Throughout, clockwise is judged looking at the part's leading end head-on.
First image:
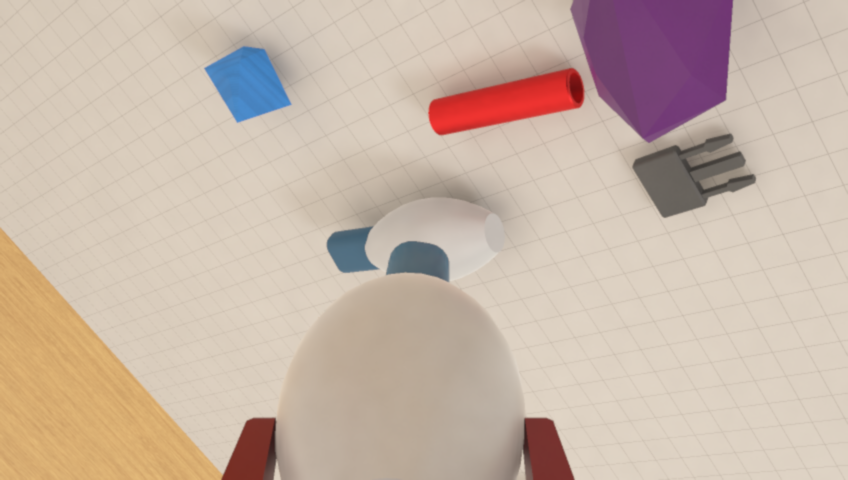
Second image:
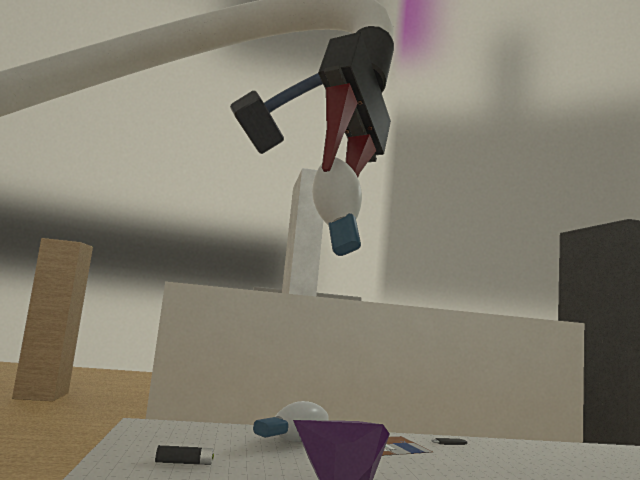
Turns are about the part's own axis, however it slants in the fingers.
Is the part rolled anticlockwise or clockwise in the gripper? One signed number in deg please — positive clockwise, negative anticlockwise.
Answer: -8
